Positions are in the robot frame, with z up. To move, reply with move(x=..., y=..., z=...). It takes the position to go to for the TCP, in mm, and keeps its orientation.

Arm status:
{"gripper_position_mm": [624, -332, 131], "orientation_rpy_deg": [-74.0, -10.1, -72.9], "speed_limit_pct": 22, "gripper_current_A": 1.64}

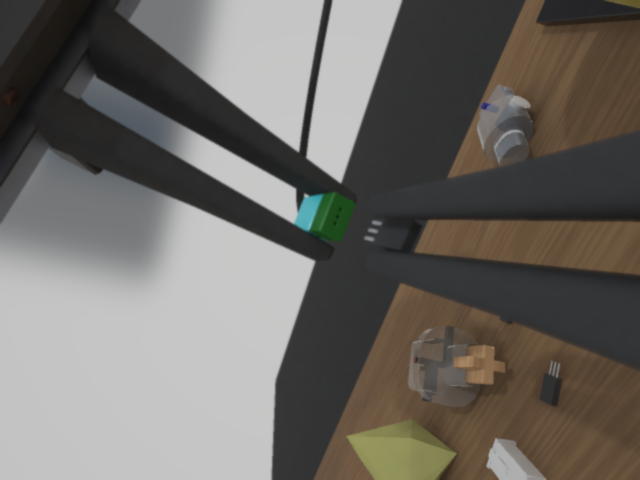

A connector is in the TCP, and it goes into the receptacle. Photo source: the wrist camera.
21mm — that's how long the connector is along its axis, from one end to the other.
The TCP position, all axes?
[624, -332, 131]
